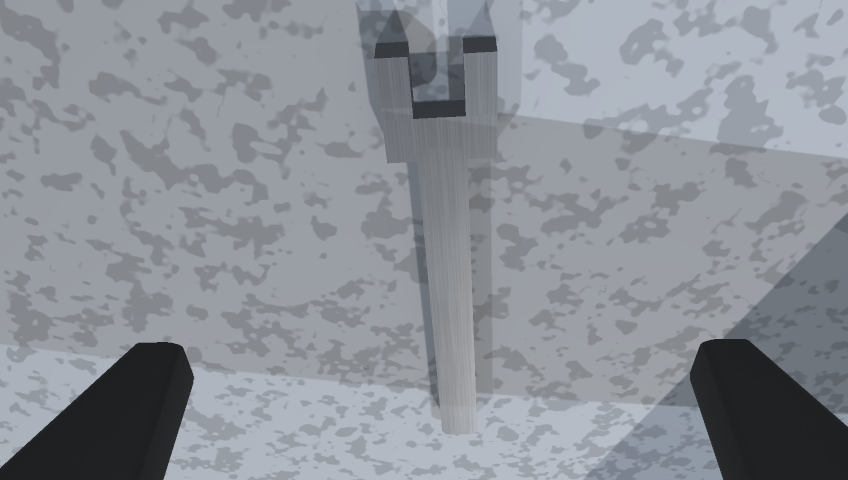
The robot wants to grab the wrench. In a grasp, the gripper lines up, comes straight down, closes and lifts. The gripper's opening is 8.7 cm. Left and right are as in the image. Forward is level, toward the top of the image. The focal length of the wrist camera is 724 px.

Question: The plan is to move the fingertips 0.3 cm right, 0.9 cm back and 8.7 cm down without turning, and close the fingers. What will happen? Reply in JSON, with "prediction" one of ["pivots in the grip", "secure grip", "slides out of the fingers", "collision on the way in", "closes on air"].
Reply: {"prediction": "closes on air"}

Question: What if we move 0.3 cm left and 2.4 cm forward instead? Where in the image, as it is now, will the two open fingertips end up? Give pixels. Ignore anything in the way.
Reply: [136, 261] and [717, 256]

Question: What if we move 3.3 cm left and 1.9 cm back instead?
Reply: [38, 422] and [495, 420]

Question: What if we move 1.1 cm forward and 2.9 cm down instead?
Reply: [213, 206] and [668, 201]
